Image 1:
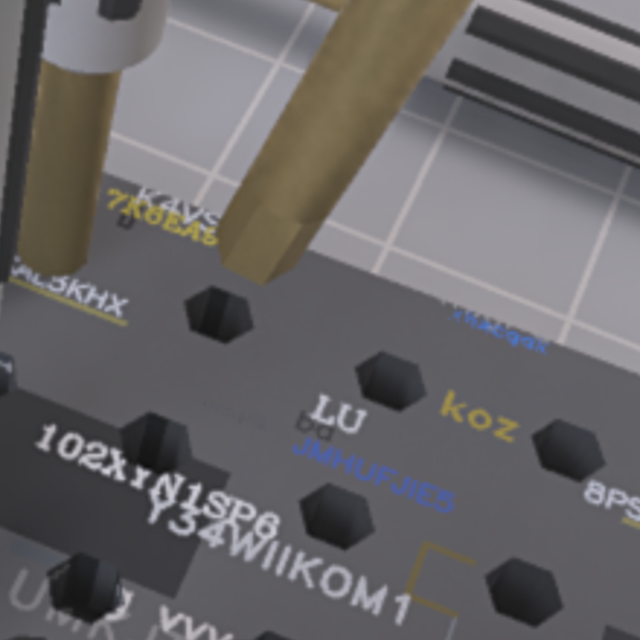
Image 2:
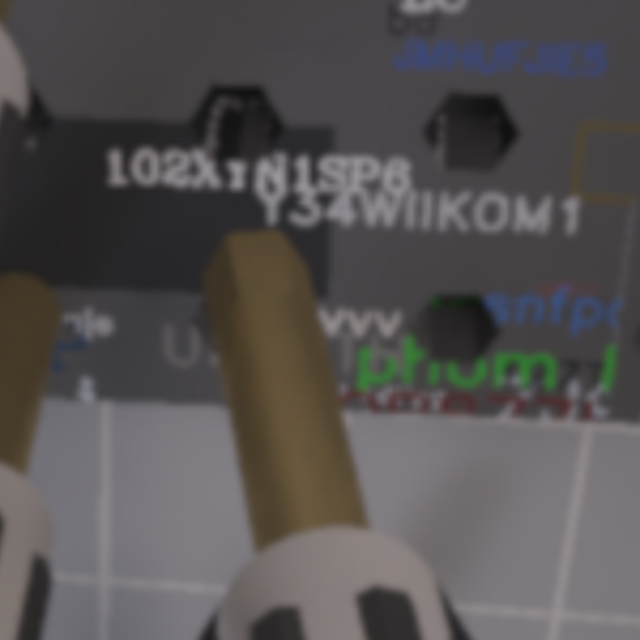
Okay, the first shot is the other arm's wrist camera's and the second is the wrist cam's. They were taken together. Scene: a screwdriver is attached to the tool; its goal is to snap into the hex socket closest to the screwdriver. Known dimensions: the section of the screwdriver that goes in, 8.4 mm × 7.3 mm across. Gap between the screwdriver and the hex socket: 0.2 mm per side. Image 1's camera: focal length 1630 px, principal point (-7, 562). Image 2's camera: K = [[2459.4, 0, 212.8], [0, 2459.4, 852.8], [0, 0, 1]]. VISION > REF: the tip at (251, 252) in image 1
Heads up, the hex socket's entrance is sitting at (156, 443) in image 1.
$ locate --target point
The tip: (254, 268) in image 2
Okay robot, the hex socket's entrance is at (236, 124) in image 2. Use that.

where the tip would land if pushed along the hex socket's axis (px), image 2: (275, 92)
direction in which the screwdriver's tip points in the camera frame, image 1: [-0.23, 0.43, 0.87]

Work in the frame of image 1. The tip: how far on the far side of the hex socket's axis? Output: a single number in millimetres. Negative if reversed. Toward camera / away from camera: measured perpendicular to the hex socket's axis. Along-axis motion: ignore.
2.8

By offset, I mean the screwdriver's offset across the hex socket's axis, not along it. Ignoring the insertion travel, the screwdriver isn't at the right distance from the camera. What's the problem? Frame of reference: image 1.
It's too far from the camera.
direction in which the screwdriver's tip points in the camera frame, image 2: [-0.10, -0.70, 0.70]

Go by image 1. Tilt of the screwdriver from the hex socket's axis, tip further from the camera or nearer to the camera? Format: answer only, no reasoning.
further

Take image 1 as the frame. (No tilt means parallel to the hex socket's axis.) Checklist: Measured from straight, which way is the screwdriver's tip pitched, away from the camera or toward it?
The tip is pitched 1.8° away from the camera.
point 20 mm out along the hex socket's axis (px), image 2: (220, 241)
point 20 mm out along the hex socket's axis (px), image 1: (188, 326)

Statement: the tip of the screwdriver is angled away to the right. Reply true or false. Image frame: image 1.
false

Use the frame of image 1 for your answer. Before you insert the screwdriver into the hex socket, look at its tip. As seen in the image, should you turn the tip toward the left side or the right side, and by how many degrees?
The right side, 10.1 degrees
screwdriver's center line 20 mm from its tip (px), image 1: (340, 109)

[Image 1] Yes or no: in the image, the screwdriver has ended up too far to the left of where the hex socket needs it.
No
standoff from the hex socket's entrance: 29.4 mm
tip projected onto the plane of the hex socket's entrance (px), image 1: (195, 433)

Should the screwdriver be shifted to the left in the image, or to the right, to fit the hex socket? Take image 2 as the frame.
It should be shifted to the left.

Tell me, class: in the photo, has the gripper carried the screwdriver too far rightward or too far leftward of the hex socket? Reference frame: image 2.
It has carried it too far rightward.
